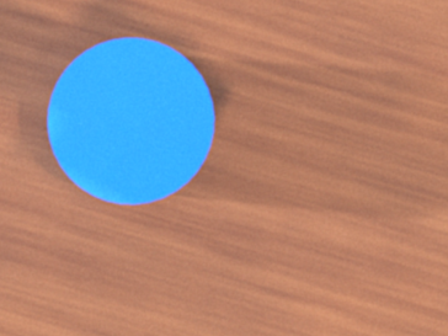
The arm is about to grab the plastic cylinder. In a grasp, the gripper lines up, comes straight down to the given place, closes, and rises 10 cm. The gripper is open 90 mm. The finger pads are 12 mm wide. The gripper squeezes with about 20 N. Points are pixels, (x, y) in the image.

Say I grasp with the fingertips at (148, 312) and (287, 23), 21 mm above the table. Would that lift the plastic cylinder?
No.
